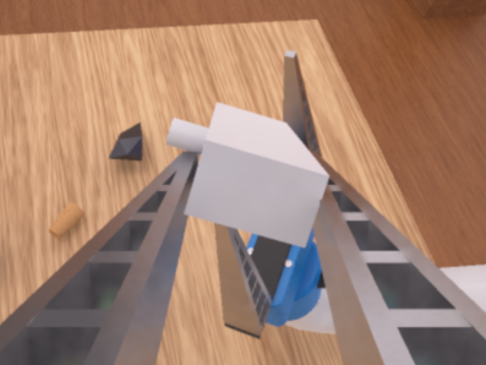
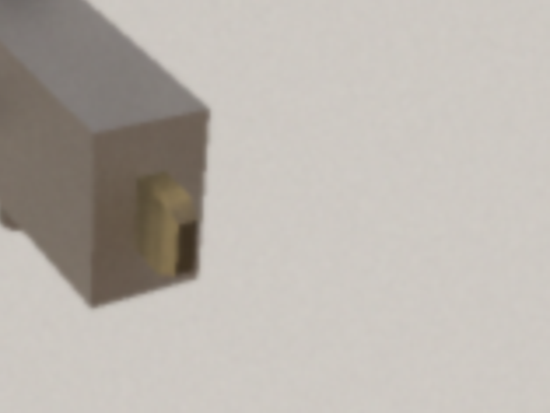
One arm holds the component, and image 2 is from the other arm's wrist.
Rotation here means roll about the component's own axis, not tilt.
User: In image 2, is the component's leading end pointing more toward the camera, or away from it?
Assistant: toward
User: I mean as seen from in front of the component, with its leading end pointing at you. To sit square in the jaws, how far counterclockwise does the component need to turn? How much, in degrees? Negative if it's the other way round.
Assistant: -17.1
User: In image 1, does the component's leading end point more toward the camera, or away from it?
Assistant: away
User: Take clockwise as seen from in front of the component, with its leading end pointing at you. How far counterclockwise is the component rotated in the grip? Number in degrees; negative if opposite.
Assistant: 17.1
